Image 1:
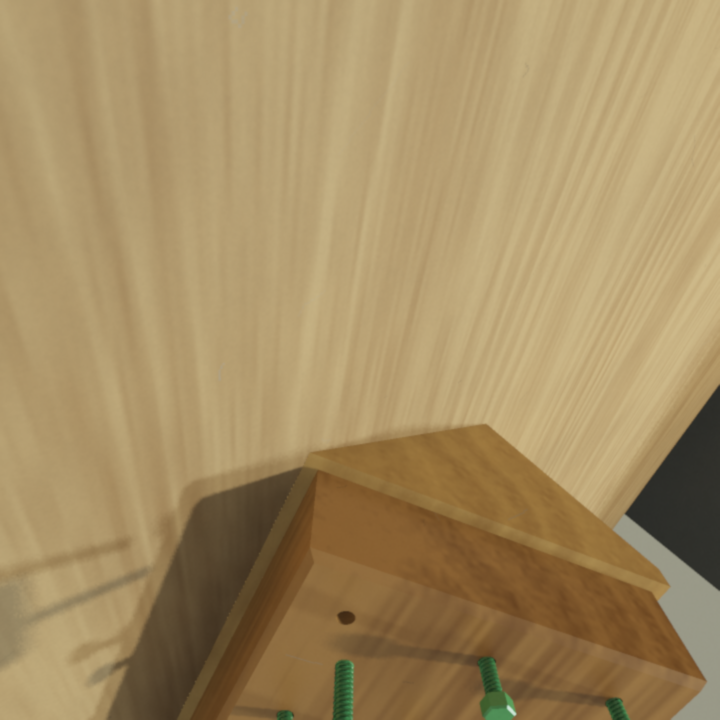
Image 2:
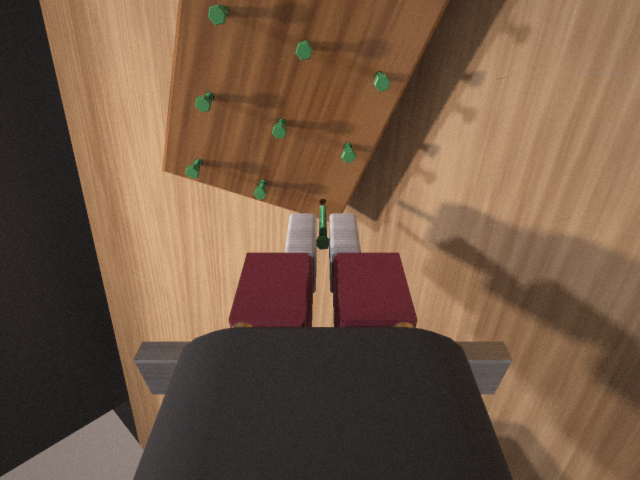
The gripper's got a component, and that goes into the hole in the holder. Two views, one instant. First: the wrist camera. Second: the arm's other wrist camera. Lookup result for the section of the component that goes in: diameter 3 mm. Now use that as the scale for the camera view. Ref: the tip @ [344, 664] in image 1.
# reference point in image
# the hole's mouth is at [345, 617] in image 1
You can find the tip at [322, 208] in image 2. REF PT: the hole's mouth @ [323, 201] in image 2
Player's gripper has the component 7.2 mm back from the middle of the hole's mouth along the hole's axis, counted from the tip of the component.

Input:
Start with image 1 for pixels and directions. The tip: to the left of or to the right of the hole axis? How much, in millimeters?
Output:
left, 0.1 mm
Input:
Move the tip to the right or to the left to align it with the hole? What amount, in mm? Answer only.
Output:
right, 0.1 mm
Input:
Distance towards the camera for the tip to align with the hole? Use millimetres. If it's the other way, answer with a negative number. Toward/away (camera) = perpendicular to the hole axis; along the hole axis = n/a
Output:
1.6
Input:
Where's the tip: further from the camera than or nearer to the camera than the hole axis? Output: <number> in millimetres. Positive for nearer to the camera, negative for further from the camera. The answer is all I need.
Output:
-1.6
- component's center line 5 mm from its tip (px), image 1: [343, 697]
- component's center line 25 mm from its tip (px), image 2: [322, 244]
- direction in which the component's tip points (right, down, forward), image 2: [0.00, -0.60, 0.80]
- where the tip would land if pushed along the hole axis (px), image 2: [323, 198]
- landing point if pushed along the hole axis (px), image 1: [345, 624]
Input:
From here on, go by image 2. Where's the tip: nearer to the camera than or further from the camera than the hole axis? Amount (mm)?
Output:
nearer, 1.6 mm
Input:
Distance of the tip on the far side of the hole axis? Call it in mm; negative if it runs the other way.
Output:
-1.6
